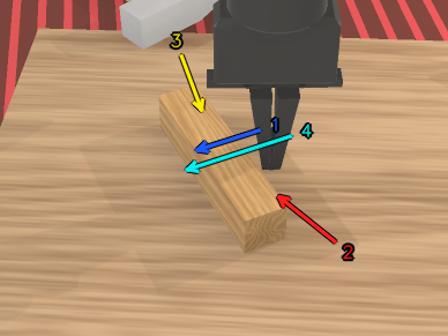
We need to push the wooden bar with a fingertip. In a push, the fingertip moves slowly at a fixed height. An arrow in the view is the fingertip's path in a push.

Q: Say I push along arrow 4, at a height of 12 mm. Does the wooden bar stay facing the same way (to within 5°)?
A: No.
